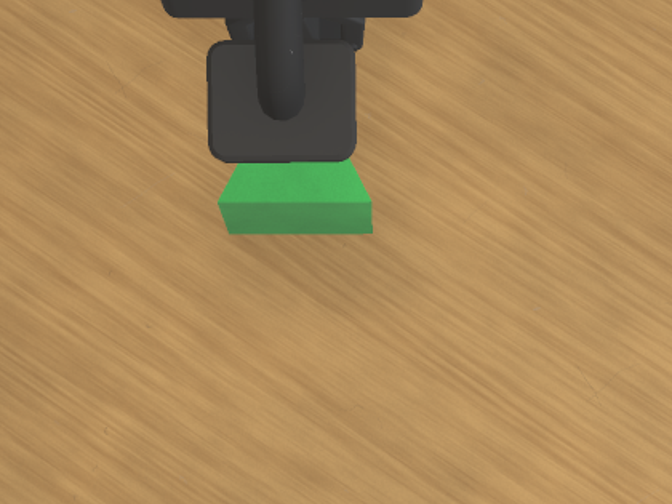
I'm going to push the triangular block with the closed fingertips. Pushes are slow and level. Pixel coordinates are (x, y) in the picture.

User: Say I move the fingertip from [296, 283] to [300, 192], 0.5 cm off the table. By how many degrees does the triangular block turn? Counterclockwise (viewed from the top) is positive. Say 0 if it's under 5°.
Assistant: 0
